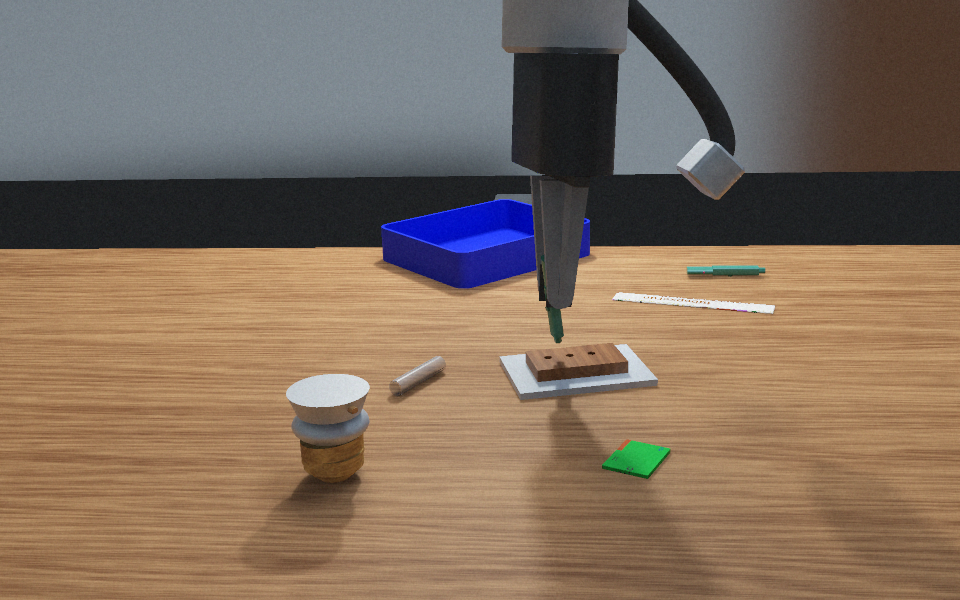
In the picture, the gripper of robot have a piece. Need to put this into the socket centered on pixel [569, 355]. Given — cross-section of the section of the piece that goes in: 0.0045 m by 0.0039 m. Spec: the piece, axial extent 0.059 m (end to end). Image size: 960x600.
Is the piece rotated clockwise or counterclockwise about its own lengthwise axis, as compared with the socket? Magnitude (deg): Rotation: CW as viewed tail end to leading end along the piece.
Hard to tell from this view: somewhere between 18 degrees clockwise and 43 degrees counterclockwise. I'd look again from closer, or from another side.

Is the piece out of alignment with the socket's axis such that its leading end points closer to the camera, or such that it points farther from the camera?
farther

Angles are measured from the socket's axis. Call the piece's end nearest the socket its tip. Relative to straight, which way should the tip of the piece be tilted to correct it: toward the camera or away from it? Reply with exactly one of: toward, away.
toward
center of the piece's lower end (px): [558, 341]
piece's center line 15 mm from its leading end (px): [555, 321]
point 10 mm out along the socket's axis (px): [569, 339]
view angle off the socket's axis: 68 degrees
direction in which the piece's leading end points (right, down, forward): [0.15, 0.81, 0.56]

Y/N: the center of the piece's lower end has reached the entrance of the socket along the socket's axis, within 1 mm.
no
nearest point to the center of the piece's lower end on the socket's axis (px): [569, 340]
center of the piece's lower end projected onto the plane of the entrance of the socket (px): [558, 356]
